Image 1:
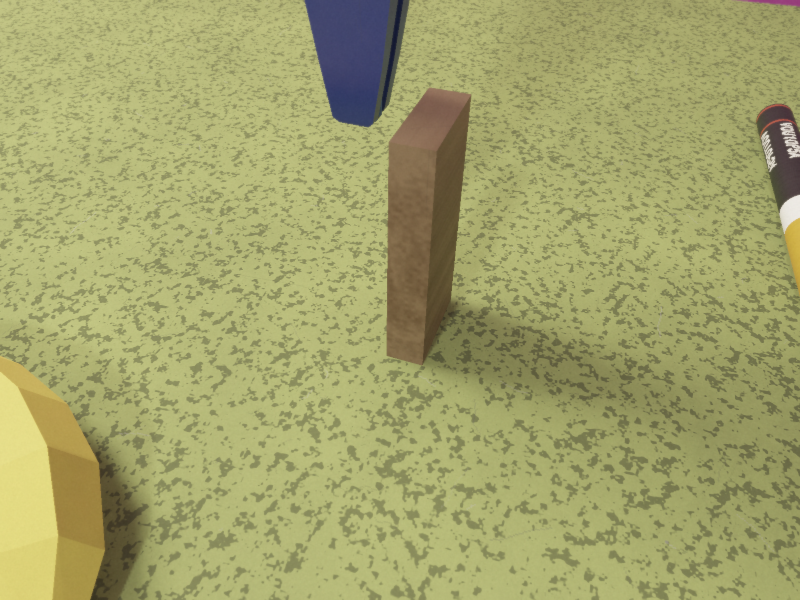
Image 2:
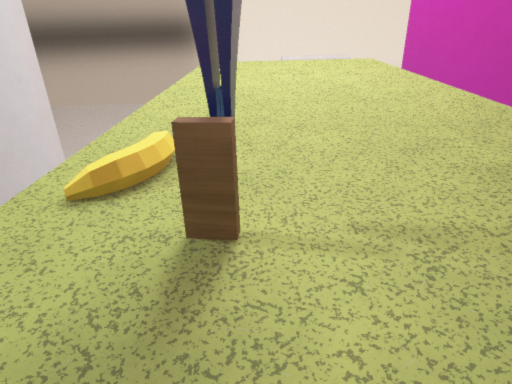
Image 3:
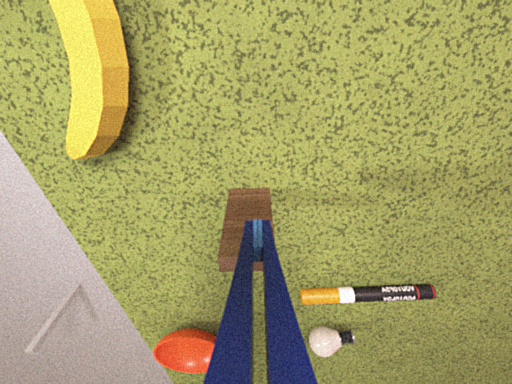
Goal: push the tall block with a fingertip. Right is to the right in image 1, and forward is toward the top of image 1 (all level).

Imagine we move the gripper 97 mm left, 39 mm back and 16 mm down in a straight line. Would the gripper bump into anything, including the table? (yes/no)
no
